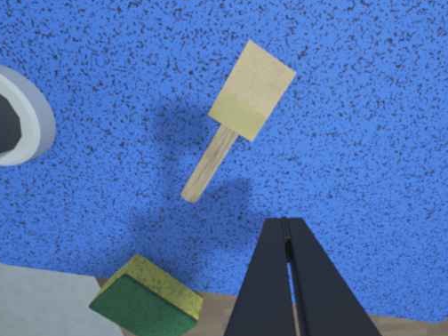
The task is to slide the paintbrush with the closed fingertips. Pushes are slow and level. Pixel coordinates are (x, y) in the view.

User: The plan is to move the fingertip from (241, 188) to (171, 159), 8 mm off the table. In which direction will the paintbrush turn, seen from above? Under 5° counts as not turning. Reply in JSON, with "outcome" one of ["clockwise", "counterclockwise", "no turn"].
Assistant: {"outcome": "clockwise"}
